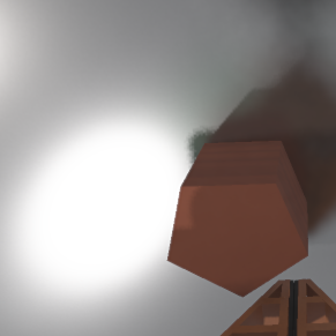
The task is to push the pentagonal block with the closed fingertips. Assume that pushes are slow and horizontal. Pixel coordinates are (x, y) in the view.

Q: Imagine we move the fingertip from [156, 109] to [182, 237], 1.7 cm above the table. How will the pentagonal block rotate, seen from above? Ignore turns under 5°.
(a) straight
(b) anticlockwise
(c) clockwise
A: b
